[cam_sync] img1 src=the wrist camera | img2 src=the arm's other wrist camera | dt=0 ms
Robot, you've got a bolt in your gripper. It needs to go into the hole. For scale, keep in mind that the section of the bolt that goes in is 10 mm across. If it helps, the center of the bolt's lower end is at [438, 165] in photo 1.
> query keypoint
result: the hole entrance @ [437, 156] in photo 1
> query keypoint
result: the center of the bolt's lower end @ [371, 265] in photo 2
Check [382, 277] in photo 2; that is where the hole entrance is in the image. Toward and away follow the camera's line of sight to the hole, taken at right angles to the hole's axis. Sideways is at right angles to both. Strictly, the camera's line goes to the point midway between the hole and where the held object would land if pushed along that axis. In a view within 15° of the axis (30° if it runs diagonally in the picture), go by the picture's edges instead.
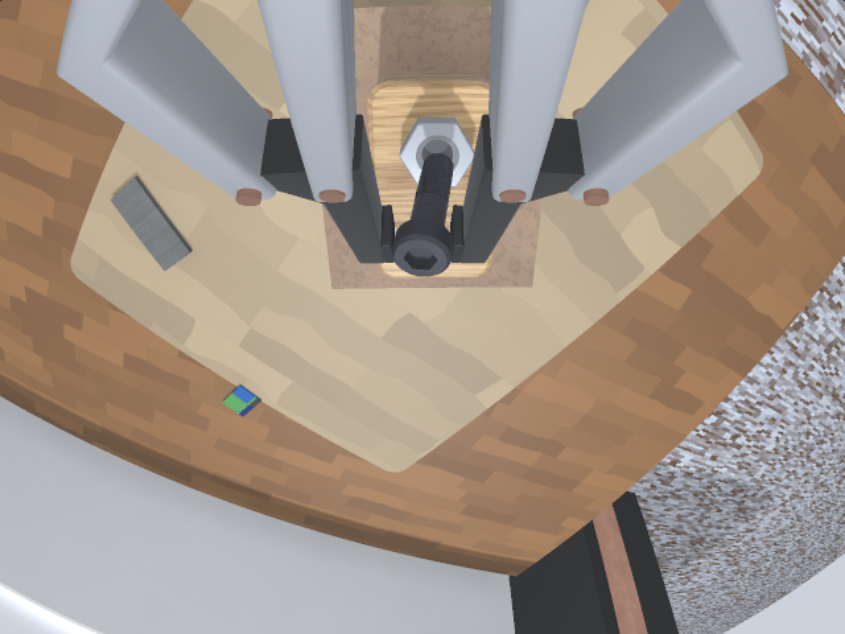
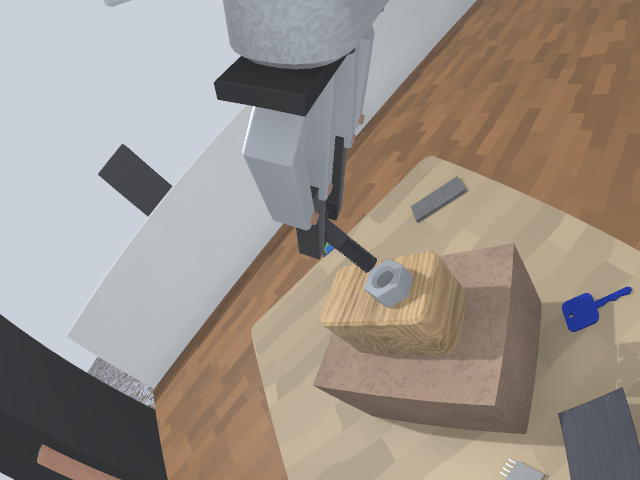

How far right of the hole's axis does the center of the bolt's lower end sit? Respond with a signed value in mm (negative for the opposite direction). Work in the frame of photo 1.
0.0

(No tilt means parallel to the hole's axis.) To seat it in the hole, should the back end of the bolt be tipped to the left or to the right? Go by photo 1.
right

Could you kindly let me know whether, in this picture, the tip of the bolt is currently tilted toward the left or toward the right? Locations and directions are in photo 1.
The tip is tilted toward the right.

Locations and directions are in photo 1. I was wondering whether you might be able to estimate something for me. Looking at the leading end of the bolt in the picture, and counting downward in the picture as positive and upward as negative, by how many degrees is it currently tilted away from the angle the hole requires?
-19°

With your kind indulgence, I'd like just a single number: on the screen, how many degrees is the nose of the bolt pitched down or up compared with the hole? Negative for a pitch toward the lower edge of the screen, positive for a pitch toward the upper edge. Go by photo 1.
+19°
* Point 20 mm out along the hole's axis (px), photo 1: [439, 173]
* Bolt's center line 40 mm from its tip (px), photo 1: [421, 252]
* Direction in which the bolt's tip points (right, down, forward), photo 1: [0.13, -0.79, 0.60]
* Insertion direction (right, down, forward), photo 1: [0.00, -0.56, 0.83]
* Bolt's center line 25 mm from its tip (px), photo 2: [335, 236]
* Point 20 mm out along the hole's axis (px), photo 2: [361, 256]
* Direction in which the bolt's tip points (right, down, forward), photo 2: [0.78, 0.61, 0.16]
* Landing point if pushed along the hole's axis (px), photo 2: [382, 277]
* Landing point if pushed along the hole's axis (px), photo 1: [437, 156]

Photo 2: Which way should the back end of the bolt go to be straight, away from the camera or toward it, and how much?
Toward the camera, 20 degrees.

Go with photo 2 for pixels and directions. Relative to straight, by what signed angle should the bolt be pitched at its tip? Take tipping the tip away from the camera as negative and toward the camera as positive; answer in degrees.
-20°
